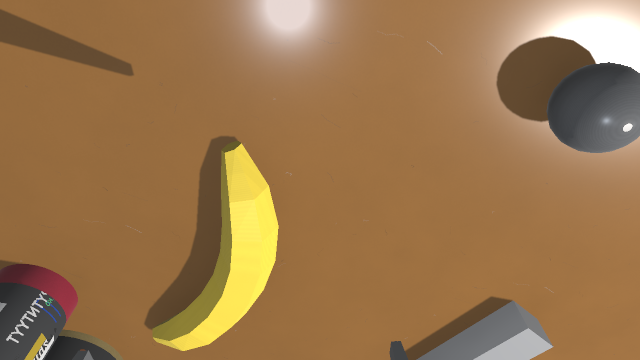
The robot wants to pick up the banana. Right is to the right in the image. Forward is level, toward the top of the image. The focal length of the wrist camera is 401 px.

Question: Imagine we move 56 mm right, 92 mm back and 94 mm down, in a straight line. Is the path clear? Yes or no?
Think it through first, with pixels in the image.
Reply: Path of the gripper's tip: (241, 351) to (377, 301)
Height above the table: 118 mm to 24 mm
Nothing is in the way.
Answer: Yes

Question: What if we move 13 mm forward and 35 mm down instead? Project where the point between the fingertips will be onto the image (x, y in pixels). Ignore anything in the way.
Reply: (252, 225)
